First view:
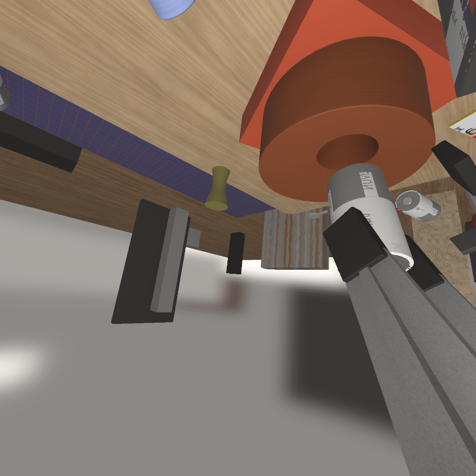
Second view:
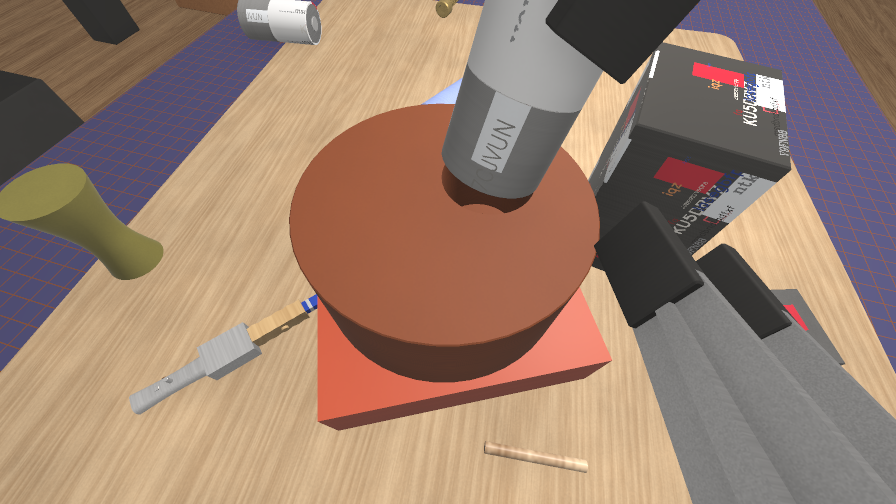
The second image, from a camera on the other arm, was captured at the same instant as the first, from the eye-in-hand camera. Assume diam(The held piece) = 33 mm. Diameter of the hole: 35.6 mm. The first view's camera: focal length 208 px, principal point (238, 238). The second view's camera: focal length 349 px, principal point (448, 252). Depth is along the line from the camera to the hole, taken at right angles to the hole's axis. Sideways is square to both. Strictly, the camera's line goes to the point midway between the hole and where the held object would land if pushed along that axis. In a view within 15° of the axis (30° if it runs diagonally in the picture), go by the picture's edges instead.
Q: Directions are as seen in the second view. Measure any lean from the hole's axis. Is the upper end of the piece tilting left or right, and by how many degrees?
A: Right, 12 degrees
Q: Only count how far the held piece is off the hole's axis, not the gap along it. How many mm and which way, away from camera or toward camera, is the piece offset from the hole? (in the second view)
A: 10.8 mm toward the camera.
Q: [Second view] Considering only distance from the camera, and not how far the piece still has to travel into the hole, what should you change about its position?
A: Move it farther from the camera
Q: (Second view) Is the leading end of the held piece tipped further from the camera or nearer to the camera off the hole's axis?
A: Nearer
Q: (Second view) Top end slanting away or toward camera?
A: away
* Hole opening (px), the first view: (345, 154)
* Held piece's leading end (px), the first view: (353, 183)
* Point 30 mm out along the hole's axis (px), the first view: (347, 196)
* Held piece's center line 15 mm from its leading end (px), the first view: (357, 200)
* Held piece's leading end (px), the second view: (490, 165)
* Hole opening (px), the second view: (488, 177)
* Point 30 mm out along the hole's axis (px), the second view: (500, 107)
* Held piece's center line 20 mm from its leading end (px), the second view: (515, 106)
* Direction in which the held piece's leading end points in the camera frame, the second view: [-0.26, 0.65, 0.71]
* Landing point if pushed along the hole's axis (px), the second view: (485, 199)
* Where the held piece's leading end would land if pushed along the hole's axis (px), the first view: (352, 161)
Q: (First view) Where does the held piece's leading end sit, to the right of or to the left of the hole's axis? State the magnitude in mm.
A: 3.9 mm right
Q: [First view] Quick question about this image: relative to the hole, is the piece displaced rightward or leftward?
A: It's displaced rightward.
